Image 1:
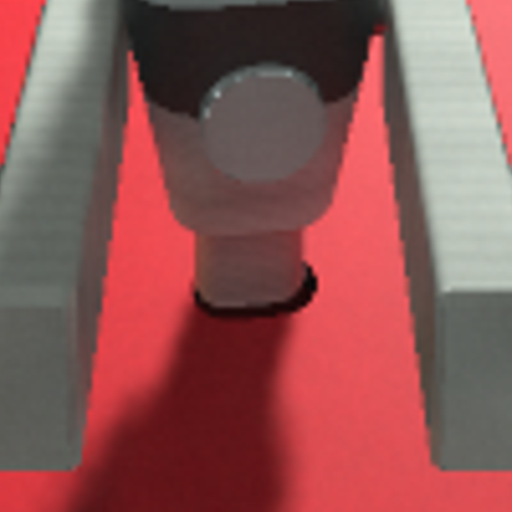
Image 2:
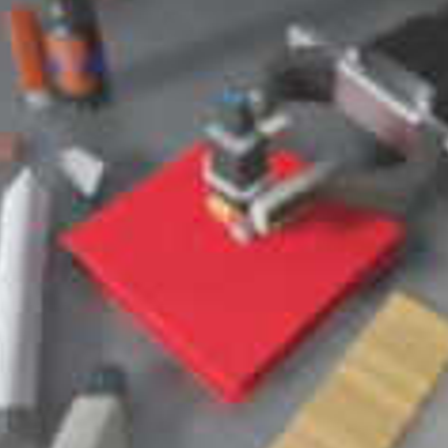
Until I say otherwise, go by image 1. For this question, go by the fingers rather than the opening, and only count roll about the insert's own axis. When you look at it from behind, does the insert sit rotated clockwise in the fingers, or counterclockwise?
counterclockwise
